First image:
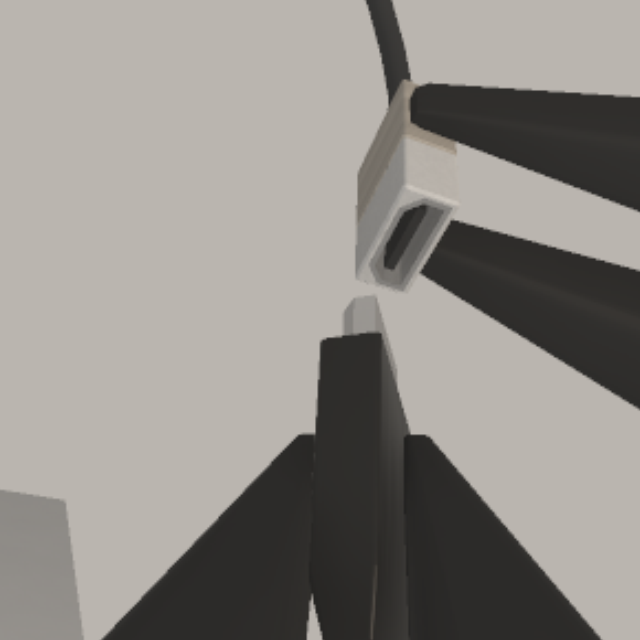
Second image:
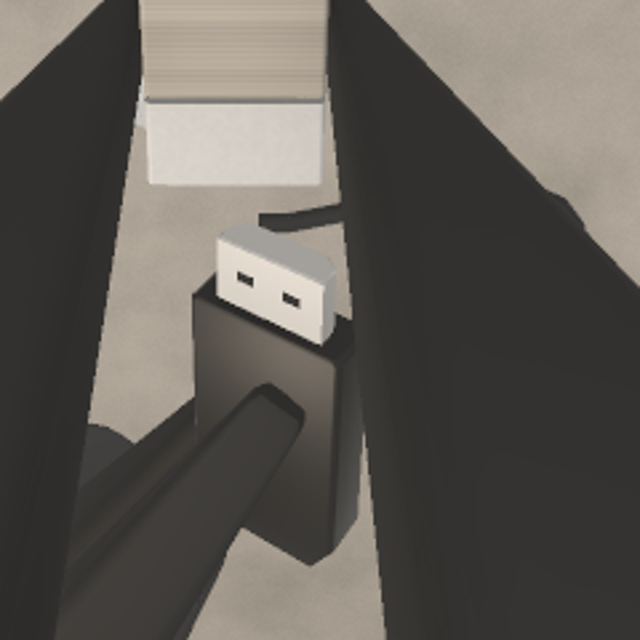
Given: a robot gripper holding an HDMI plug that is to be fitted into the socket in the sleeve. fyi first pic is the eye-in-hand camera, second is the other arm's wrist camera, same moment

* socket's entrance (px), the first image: x=405, y=244
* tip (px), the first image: x=369, y=335
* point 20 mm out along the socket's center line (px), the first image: x=406, y=355
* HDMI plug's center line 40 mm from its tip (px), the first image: x=364, y=617
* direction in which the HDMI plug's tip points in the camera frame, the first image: [0.01, -0.80, 0.60]
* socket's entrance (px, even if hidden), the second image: x=236, y=164
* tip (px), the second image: x=279, y=248
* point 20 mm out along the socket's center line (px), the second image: x=237, y=312
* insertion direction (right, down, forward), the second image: [0.00, -0.88, -0.48]
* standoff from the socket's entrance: 14 mm
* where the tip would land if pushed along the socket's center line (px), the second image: x=281, y=147
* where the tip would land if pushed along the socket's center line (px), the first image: x=370, y=262

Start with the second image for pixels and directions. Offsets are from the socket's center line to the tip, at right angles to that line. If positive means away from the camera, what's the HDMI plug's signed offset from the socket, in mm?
+3 mm

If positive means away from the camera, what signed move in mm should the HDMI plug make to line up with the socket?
-3 mm

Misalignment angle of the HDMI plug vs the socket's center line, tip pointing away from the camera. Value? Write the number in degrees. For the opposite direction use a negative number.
-0.1

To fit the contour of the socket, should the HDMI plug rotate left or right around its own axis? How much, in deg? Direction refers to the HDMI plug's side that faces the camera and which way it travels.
right, 34.1°

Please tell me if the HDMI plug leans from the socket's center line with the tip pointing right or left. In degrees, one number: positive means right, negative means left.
0.1

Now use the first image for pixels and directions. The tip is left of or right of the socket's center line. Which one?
left
